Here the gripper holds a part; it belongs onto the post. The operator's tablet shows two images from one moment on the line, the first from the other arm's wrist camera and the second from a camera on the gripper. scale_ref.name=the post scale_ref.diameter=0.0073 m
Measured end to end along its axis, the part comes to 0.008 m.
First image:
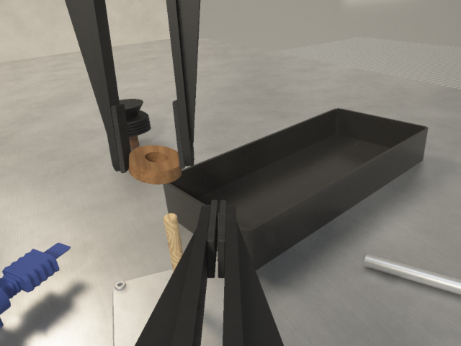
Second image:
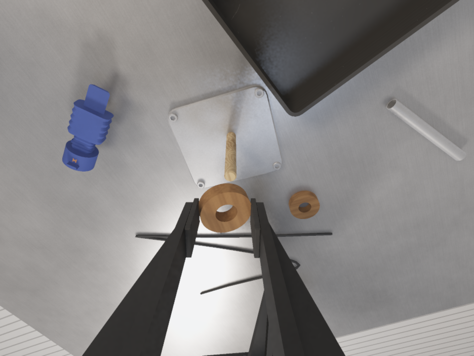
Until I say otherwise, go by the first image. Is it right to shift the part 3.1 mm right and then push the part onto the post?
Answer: Not yet. Tilt the part's back end 12 degrees left and 6 degrees away from the camera, pivoting on its leading end. Then make that move, and slide it straight on.
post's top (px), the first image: [169, 216]
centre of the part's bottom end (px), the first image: [155, 170]
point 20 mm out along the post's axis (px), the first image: [164, 182]
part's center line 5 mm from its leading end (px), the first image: [156, 161]
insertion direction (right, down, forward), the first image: [0.08, 0.89, 0.45]
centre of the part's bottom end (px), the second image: [223, 203]
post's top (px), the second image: [230, 176]
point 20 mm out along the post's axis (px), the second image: [229, 196]
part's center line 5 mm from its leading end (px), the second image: [225, 209]
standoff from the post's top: 26.8 mm
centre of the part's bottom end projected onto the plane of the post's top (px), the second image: [224, 176]
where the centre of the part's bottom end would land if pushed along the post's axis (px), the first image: [163, 216]

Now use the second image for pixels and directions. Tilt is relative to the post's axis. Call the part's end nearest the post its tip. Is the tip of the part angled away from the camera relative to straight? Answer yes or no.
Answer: no

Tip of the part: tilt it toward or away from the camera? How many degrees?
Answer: Away, 3°
